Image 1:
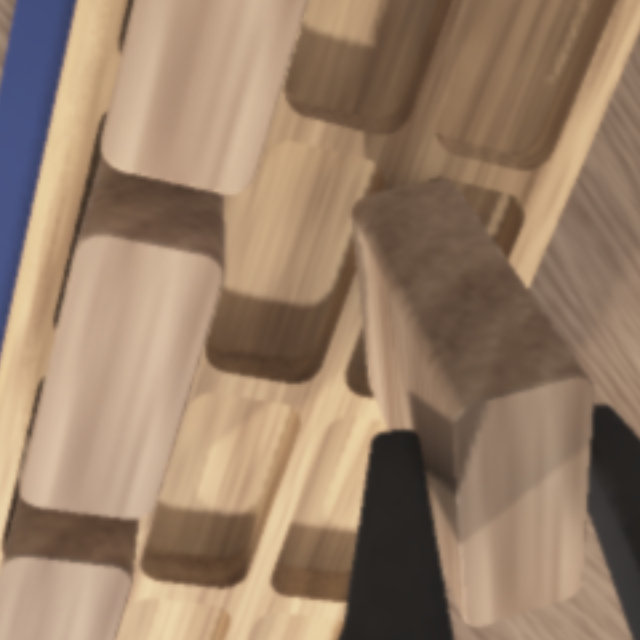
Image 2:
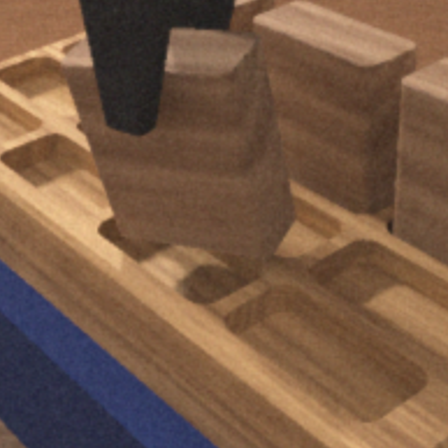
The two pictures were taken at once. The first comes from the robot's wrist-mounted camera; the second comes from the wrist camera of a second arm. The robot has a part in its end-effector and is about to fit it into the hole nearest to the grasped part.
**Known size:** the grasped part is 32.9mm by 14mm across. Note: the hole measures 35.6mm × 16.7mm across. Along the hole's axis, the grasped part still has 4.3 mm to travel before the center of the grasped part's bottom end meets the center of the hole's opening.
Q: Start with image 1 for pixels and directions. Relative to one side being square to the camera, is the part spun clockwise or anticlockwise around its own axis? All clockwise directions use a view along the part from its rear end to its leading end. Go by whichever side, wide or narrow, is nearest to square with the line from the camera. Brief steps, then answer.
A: Across its leading end, its midline runs from (360,303) to (460,279)
Square to the camera, that would run from (364,315) to (457,266)
So it's rolled about 18° clockwise
=> Clockwise

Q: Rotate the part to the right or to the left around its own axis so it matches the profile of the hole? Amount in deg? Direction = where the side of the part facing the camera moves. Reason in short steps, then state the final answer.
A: Across its leading end, its midline runs from (360,303) to (460,279)
Matched to the hole, that would run from (362,284) to (457,296)
So it's rolled about 24° to the left
=> 24° right

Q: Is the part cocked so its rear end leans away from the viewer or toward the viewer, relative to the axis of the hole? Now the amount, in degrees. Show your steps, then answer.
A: Leading end at (410,291)
30 mm back along its center line: (497,456)
If it were straight, that would be at (464,441)
The difference has a component of 27.9 px away from the viewer
At about 7.37 px/mm, that's 27.9 / 7.37 = 3.8 mm
Its rear end leans asin(3.8 / 30) = 7° that way, so its leading end points toward the viewer
=> 7° away

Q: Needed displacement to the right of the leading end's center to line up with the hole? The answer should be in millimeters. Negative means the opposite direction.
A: 2.4

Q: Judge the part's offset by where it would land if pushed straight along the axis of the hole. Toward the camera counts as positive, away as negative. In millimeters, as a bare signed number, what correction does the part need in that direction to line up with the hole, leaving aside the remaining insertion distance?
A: -5.3

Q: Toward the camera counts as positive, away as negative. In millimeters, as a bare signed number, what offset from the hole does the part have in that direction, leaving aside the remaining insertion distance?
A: 5.3

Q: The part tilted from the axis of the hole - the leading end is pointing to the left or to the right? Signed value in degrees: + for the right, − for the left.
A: -5

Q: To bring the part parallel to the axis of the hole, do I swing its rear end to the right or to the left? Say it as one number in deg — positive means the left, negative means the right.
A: 5

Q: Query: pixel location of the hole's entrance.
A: (432,299)

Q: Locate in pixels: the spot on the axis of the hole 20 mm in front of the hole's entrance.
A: (467,387)

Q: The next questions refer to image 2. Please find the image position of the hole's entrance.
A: (178,248)

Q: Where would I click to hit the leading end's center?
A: (206,225)

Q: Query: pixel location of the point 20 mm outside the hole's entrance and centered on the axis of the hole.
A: (168,157)

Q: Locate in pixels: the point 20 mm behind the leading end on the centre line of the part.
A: (182,136)

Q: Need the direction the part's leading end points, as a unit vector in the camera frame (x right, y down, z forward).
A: [0.20, 0.74, 0.65]

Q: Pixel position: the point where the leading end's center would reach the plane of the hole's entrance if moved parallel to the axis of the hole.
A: (208,243)

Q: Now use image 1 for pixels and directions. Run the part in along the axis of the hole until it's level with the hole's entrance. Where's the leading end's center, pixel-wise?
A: (405,274)

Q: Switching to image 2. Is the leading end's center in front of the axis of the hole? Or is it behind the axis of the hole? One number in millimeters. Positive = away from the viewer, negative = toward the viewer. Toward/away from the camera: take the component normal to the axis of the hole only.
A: 0.6

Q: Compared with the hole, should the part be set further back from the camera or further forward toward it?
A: Further forward
